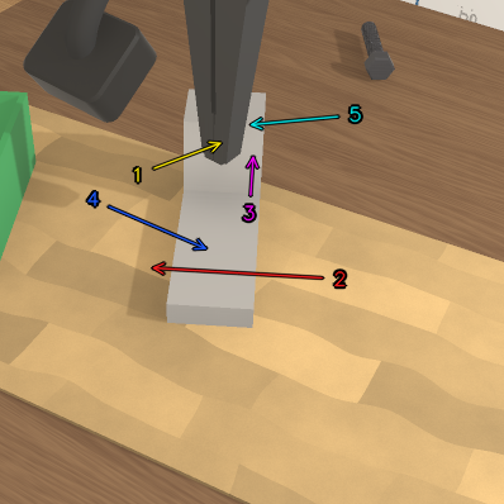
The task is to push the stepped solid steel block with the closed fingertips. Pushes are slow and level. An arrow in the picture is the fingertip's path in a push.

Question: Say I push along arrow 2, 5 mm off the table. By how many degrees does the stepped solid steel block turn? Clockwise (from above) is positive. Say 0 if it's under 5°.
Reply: 47
